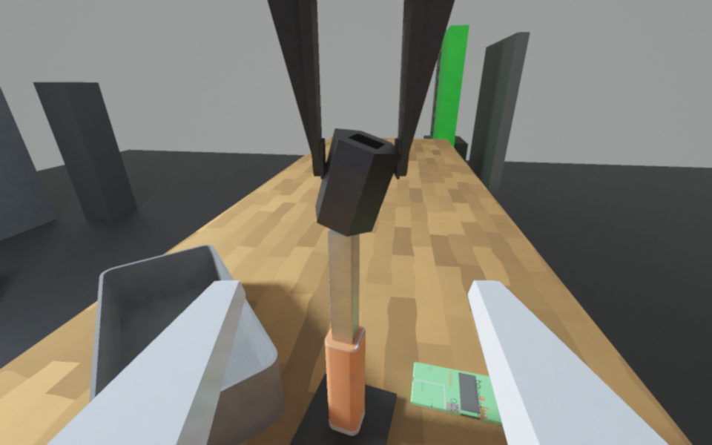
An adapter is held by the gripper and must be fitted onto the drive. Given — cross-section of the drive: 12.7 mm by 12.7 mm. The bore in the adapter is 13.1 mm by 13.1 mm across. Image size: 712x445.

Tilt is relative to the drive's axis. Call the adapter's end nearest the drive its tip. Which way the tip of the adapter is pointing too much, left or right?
It points too much to the left.
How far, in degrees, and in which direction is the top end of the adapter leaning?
16° to the right
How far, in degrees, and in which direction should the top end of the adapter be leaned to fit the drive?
16° to the left
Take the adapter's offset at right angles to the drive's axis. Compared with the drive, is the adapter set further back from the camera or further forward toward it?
Further forward
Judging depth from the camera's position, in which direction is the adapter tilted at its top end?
Toward the camera's position
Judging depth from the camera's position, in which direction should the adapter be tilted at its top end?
Away from the camera's position
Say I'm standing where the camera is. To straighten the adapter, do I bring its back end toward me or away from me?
Away
